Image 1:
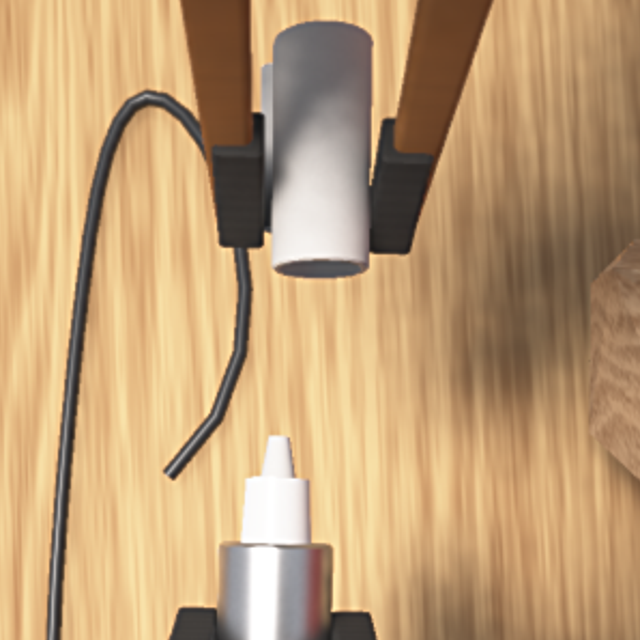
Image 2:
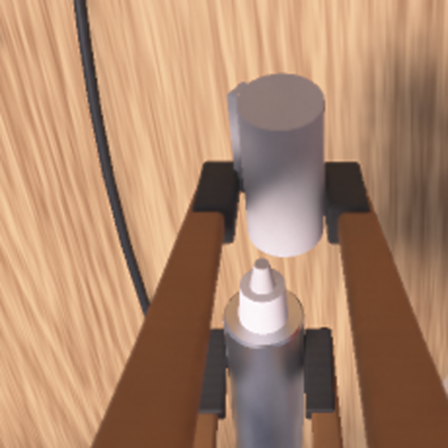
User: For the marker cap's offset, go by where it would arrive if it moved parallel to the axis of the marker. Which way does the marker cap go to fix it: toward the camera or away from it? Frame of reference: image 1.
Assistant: Away from the camera, 12 mm.
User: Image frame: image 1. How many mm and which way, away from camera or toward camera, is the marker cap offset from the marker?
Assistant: 12 mm toward the camera.
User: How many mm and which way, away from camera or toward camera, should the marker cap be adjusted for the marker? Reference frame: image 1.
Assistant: 12 mm away from the camera.
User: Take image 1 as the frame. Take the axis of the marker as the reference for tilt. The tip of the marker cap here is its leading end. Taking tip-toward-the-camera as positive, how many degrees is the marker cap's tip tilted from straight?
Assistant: -3 degrees
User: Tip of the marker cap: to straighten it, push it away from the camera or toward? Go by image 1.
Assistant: Toward
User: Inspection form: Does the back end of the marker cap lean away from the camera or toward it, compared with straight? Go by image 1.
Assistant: The back end leans 3° toward the camera.
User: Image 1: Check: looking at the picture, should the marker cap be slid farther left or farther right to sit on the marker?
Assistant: Farther left
